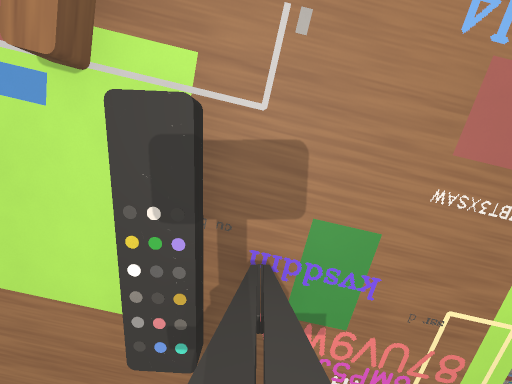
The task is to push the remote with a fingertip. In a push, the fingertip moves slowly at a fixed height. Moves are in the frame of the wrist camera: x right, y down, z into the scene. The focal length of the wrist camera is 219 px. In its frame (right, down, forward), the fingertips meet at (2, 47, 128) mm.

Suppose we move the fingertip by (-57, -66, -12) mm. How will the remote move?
It slides, and turns counterclockwise by about 20° (seen from above).

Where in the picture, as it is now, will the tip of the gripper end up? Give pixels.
(152, 156)
